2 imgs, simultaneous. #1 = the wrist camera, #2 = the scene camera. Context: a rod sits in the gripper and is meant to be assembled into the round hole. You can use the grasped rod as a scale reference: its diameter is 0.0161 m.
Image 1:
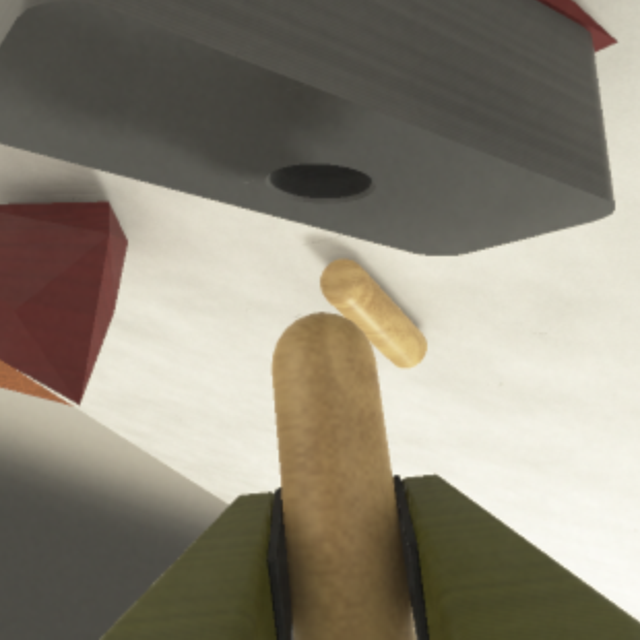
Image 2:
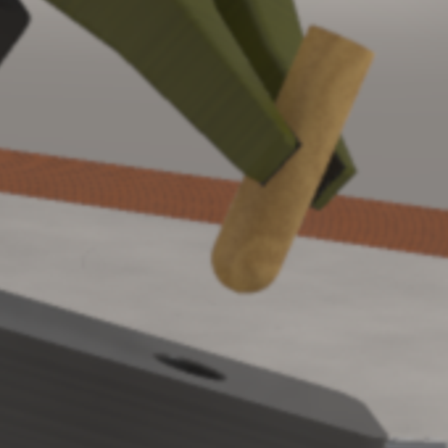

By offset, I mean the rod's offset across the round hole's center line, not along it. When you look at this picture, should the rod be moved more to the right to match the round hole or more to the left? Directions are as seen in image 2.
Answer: left

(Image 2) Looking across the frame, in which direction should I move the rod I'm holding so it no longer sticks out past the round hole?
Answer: To the left.

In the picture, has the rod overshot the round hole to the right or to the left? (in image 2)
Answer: It has overshot to the right.

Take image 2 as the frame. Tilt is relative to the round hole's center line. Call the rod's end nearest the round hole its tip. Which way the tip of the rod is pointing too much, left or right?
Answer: It points too much to the left.

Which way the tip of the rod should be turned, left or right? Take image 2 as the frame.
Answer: It should be turned to the right.

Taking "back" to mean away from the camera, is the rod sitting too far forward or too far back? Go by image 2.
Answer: too far forward

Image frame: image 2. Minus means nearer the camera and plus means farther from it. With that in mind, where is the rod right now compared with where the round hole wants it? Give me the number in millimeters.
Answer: -2.9 mm

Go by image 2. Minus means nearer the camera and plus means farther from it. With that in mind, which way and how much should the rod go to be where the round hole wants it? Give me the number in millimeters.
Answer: +2.9 mm

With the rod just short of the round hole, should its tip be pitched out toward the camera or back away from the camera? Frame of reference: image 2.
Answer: Back away from the camera
